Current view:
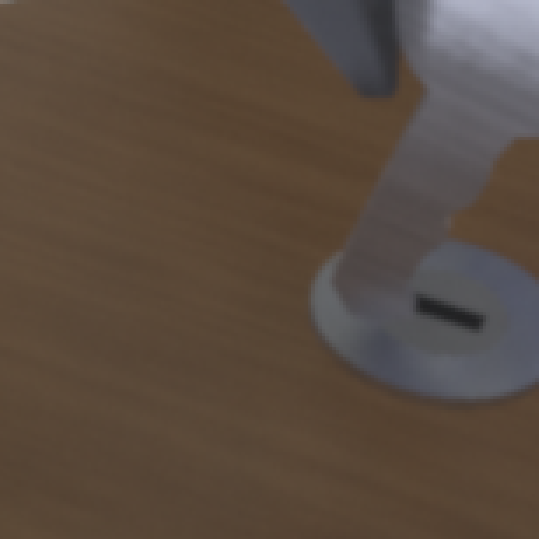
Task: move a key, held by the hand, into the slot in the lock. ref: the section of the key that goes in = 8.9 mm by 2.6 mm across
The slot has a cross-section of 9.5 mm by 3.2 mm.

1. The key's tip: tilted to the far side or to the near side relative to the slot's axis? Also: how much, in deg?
3.2 degrees to the far side
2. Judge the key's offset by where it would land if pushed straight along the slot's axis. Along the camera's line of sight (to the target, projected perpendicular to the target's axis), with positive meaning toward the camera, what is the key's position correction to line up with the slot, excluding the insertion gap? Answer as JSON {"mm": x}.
{"mm": -5.2}
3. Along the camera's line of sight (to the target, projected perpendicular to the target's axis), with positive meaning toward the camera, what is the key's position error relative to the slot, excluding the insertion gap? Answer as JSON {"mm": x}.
{"mm": 5.2}
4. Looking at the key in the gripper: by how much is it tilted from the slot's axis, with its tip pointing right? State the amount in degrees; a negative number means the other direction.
-15.3
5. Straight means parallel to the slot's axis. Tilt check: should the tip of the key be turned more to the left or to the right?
right
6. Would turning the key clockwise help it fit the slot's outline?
Yes.
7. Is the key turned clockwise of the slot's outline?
No.
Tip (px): (363, 310)
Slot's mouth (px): (441, 310)
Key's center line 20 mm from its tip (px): (446, 163)
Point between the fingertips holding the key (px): (535, 27)
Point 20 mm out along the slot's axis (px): (476, 147)
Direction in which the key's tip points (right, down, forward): [-0.47, 0.62, 0.63]
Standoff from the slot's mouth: 2.0 mm
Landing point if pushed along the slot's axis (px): (361, 326)
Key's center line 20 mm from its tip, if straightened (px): (390, 138)
